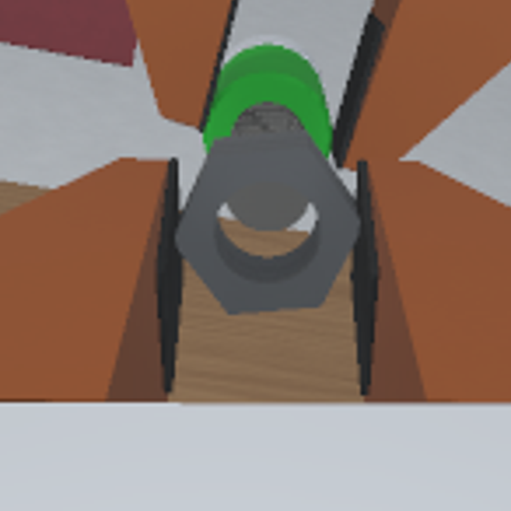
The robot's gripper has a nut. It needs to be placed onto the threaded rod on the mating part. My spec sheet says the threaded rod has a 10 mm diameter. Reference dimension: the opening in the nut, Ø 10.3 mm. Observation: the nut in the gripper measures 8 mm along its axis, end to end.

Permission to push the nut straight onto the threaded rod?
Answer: Yes. It's lined up and straight, so push it straight on.
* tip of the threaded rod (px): (267,190)
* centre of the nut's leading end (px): (267,209)
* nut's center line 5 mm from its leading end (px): (267,223)
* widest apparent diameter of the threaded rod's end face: 87 px
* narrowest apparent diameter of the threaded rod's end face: 84 px
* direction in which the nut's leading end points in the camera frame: [-0.01, -0.33, 0.94]
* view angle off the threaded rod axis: 15°
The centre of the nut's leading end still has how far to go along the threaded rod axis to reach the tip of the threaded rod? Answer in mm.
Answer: Can't tell exactly when looking along the axis: about 4 to 18 mm. A look from the side would help.
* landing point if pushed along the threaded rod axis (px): (267,190)
